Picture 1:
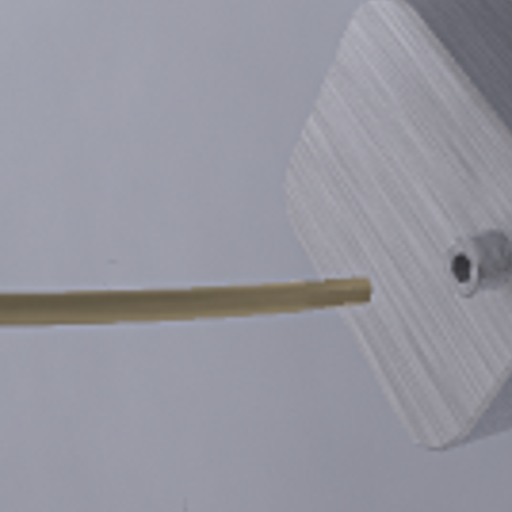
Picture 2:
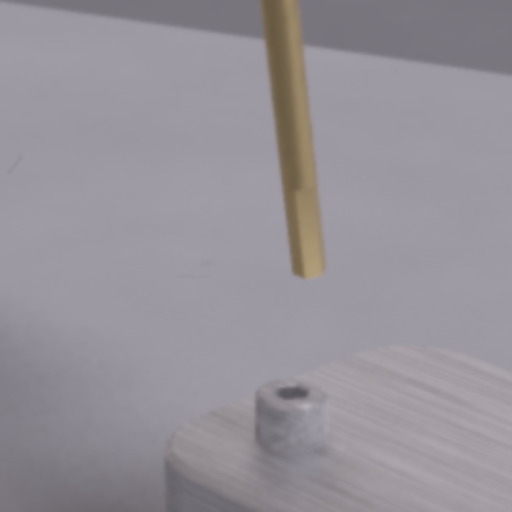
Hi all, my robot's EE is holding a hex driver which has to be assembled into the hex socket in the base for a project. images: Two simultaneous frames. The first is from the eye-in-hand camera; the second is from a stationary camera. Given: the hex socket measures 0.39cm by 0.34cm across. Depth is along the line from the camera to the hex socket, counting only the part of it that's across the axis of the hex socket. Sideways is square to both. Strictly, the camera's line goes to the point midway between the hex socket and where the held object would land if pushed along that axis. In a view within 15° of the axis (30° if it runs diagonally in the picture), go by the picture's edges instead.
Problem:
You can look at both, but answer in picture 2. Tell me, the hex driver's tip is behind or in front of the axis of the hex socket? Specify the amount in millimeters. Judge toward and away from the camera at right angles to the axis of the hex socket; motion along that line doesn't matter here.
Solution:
Behind, 0.2 mm

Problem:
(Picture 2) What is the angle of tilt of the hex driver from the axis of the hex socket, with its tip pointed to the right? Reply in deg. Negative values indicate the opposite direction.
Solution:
6

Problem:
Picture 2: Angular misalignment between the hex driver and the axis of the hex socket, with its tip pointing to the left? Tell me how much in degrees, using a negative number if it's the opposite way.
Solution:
-6

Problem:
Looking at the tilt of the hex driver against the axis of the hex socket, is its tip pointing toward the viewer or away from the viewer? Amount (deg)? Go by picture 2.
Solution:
Away, 7°

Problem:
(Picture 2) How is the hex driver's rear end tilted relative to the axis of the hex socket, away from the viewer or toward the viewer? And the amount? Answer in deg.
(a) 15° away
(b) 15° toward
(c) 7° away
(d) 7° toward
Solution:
d

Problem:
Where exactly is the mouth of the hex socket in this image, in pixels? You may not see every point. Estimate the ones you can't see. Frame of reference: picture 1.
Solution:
[460, 268]

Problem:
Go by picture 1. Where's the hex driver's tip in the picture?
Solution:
[364, 291]

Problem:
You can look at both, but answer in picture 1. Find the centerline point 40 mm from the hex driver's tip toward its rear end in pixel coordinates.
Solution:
[71, 308]

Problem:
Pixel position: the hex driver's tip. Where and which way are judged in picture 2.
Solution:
[309, 272]

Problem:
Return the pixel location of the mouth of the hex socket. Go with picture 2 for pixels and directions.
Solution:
[291, 391]

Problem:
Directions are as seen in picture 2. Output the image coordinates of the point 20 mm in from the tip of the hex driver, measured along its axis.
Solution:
[289, 88]

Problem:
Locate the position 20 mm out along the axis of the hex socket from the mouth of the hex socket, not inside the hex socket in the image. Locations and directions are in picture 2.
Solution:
[293, 207]

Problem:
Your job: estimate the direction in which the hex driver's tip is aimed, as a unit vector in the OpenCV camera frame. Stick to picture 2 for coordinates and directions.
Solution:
[0.15, 0.83, 0.53]

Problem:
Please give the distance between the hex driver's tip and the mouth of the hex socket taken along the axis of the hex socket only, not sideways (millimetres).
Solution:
13.1 mm

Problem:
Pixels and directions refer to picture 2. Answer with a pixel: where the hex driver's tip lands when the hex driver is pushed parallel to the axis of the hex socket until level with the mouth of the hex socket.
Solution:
[307, 391]

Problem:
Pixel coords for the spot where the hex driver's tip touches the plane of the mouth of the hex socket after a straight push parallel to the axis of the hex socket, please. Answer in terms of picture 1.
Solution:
[451, 269]

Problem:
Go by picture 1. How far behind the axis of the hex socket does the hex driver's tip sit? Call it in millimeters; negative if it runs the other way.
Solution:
1.7

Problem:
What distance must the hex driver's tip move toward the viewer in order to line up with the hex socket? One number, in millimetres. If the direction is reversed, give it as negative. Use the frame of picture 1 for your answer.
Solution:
1.7
